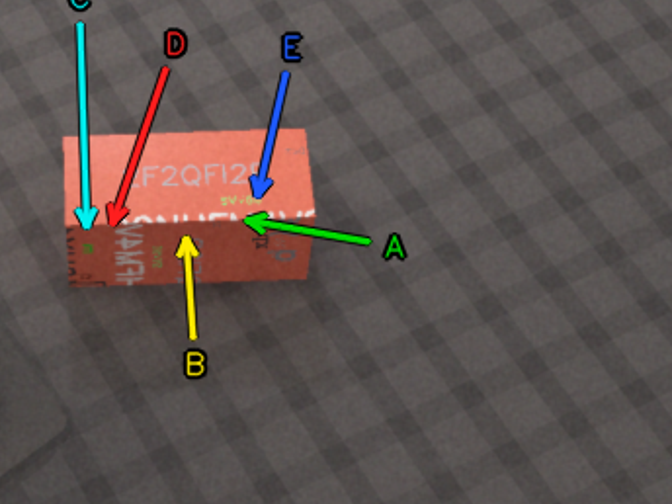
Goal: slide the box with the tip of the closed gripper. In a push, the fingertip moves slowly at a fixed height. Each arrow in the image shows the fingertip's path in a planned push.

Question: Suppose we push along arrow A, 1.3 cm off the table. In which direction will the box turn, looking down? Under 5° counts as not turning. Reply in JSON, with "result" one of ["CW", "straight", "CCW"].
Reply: {"result": "straight"}
